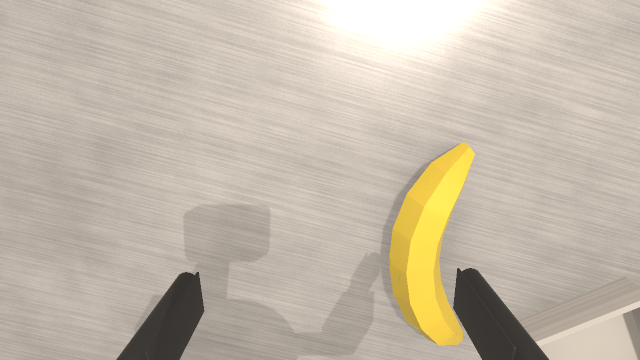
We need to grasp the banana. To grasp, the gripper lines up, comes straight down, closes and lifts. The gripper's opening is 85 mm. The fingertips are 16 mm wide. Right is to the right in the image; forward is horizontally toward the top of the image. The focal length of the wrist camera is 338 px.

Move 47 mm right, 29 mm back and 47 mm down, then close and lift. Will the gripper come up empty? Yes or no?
Yes

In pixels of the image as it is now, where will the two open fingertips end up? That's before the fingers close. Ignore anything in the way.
(335, 285) and (508, 282)

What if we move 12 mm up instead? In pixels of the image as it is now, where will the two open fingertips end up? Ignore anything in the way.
(188, 315) and (470, 312)
